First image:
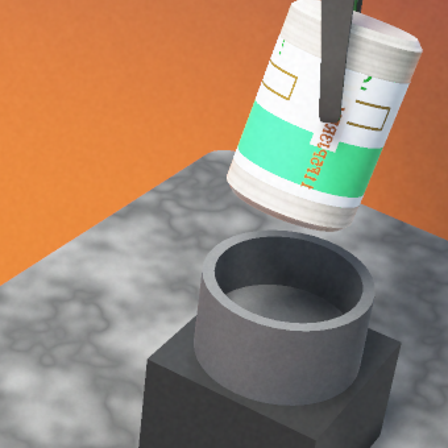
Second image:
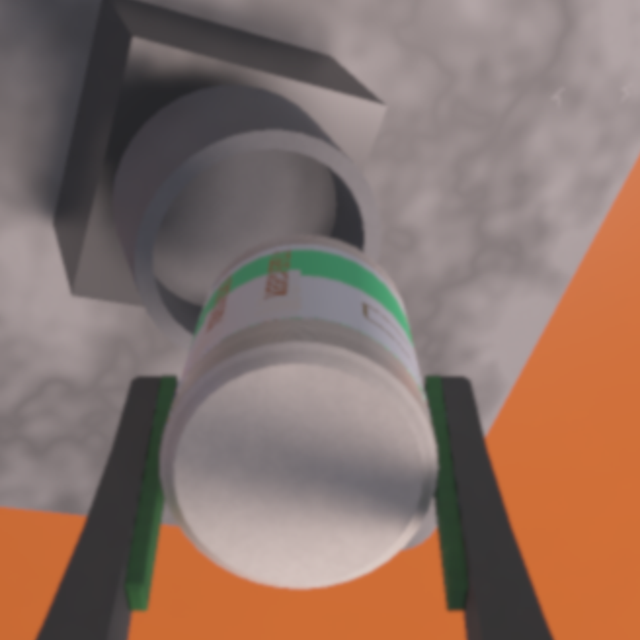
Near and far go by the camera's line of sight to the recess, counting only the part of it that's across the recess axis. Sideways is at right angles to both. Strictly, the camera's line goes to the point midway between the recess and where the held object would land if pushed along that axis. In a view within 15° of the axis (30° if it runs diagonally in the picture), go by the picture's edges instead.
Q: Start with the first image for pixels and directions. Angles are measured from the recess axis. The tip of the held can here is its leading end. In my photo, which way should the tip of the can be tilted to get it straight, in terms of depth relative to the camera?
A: Away from the camera
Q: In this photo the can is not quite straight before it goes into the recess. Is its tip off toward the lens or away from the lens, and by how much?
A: Toward the lens, 17°
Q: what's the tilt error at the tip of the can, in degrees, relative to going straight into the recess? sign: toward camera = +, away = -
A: +17°
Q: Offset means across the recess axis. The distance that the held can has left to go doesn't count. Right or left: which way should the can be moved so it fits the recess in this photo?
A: right
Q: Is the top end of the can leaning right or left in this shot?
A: Right.
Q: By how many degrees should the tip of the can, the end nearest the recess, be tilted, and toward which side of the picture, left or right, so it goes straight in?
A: 12° to the right
